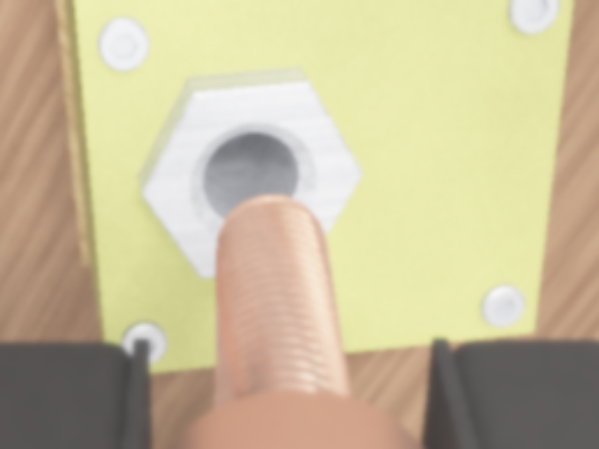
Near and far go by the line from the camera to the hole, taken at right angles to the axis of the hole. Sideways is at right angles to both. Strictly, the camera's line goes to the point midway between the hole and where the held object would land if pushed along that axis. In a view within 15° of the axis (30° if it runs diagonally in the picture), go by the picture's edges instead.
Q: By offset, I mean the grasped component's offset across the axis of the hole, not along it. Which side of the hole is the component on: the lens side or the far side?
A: the lens side
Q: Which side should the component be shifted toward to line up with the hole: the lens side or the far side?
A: the far side
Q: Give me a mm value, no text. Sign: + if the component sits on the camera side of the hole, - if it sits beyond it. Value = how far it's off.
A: 10.6
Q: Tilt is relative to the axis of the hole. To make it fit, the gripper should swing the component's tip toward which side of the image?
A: Left
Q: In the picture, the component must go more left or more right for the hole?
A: More right
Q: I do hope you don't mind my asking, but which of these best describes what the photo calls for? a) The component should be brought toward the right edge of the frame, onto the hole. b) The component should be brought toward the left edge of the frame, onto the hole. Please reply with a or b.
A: a
